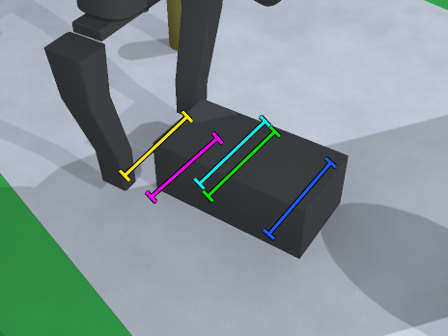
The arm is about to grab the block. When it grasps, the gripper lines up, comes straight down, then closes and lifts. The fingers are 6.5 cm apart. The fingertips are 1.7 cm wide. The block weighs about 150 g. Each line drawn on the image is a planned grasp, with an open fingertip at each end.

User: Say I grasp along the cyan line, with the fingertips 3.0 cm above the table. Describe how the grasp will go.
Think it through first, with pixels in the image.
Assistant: Open fingertips: (199, 183) and (265, 121)
Way in: clear.
The fingers overlap it by 0.6 cm from their tips.
Width at the pads: 4.9 cm
Once gripped, the pads press on it head-on.
Weight: about 150 g
Center of mass: (247, 173), 1.0 cm horizontally from the middle of where it's gripped
The pads can hold that.
Answer: It's held firmly, and lifts cleanly.
